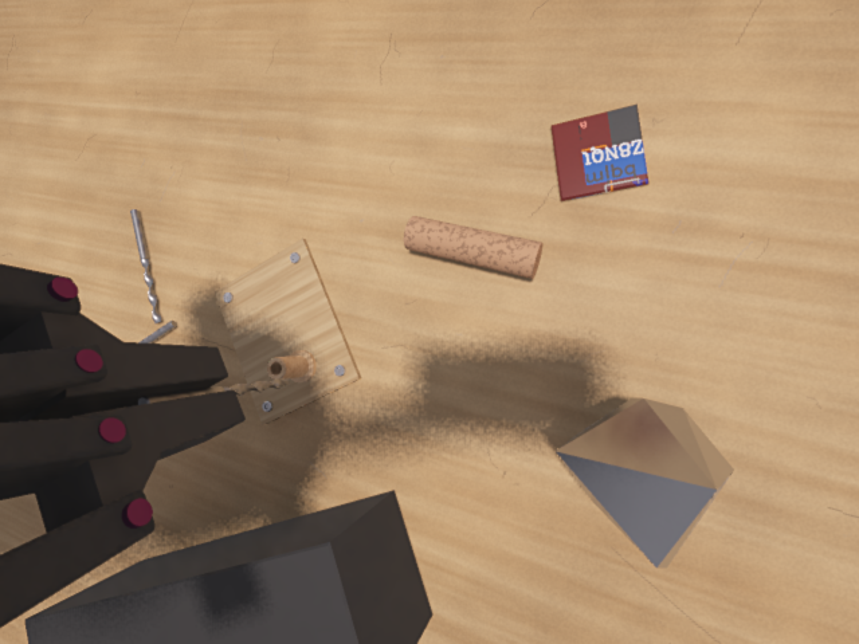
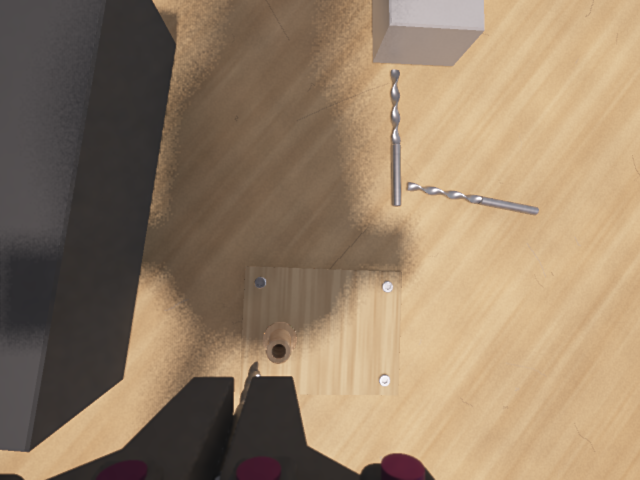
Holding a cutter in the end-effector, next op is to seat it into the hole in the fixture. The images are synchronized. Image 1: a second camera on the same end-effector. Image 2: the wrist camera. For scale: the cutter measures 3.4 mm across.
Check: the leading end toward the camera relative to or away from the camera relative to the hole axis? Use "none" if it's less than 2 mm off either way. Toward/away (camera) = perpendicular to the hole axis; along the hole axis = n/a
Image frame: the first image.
toward
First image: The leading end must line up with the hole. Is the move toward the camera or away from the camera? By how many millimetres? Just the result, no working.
5.5 mm away
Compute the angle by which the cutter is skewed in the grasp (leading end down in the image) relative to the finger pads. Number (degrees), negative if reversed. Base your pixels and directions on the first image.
0.8
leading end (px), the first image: (285, 383)
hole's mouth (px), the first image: (275, 368)
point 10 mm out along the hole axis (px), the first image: (255, 370)
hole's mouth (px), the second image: (278, 351)
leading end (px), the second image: (255, 366)
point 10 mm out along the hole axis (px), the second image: (277, 362)
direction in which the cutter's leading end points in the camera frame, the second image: [-0.08, 0.04, 1.00]
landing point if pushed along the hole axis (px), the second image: (256, 363)
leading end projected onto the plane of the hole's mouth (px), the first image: (291, 382)
